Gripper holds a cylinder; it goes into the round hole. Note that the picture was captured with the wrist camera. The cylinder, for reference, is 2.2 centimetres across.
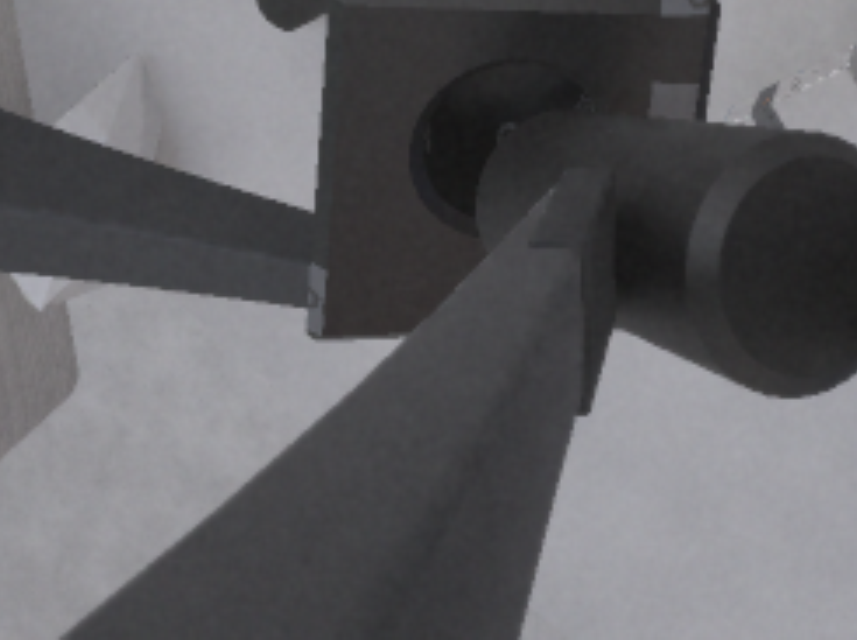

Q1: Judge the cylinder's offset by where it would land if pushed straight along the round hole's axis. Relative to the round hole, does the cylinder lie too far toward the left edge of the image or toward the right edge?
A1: It lies too far toward the right edge.
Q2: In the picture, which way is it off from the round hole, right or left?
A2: right
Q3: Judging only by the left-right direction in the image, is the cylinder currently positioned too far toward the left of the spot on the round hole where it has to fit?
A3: No
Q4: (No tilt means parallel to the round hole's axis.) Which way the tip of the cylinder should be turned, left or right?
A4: It should be turned to the right.
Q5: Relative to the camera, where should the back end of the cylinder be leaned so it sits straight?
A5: Away from the camera
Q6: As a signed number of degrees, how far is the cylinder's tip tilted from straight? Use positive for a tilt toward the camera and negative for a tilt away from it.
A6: -23°
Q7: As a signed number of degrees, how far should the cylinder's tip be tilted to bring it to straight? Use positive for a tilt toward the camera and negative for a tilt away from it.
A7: +23°
